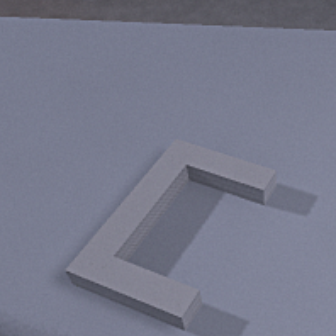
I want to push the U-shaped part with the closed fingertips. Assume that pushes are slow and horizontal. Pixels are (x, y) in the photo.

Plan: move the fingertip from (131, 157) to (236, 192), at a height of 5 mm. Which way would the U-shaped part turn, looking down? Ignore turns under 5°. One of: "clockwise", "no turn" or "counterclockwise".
clockwise

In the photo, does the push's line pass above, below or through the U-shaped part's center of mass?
Above it

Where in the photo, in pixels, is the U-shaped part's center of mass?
(166, 219)

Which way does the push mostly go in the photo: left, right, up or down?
right
